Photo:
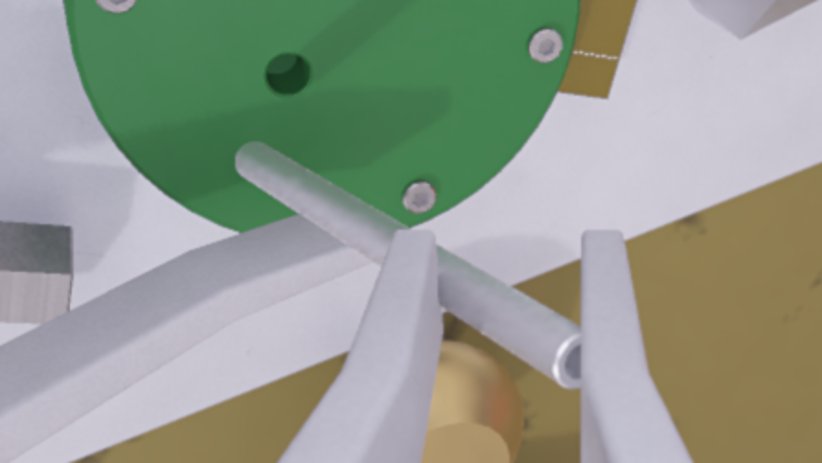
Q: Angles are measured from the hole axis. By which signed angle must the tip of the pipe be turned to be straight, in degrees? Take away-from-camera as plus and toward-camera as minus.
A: -3°
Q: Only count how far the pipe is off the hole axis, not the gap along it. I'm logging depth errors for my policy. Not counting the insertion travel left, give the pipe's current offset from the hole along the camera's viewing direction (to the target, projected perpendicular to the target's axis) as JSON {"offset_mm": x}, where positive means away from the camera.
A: {"offset_mm": 5}
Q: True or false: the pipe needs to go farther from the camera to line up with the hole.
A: False
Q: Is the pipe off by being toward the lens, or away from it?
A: Away from the lens, 5 mm.
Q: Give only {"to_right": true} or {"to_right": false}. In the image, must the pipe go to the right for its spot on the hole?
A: {"to_right": true}
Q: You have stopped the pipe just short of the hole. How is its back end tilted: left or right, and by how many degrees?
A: Right, 14°
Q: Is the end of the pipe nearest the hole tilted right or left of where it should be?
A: left
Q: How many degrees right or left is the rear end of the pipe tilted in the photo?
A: 14° right.
